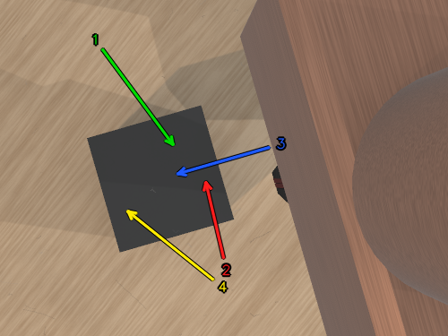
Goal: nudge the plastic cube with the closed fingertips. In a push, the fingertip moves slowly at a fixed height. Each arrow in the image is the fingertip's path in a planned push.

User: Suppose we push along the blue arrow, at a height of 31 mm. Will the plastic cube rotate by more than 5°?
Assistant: No.

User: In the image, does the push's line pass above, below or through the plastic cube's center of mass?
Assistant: Through it

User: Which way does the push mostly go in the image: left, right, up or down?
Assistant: left
